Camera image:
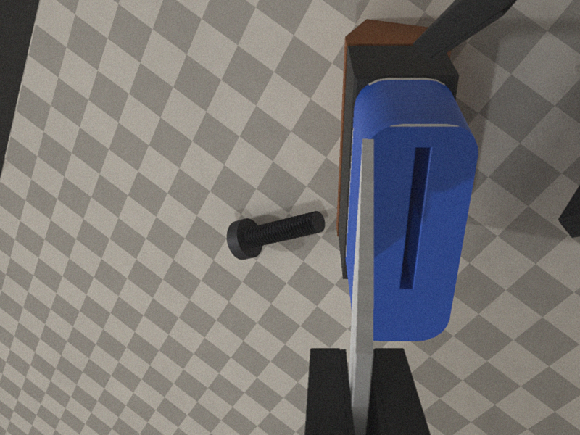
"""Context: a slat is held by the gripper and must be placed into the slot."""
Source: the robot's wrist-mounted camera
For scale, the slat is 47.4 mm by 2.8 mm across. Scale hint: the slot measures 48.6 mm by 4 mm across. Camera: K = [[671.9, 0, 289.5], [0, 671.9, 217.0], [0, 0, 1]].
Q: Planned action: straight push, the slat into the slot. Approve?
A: Not yet. Tilt the slat's rear end 6 deg right, pivoting on its tip. Shift the slat 0.0135 m right and 0.0122 m to the far side. Then slide it straight in.
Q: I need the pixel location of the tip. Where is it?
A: (362, 218)
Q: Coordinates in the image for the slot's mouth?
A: (414, 223)
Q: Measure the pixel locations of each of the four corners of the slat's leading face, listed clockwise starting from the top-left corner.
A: (362, 138), (373, 138), (362, 287), (352, 286)
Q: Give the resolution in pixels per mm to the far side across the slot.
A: 2.9
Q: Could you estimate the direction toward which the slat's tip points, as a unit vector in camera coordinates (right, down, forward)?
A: [0.10, -0.55, 0.83]
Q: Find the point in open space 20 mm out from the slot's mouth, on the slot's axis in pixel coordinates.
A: (426, 266)
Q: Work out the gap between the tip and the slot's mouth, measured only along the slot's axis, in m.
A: 0.0096
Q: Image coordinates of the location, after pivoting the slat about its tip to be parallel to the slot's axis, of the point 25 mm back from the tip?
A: (372, 276)
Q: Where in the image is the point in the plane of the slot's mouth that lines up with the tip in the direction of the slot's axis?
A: (359, 199)
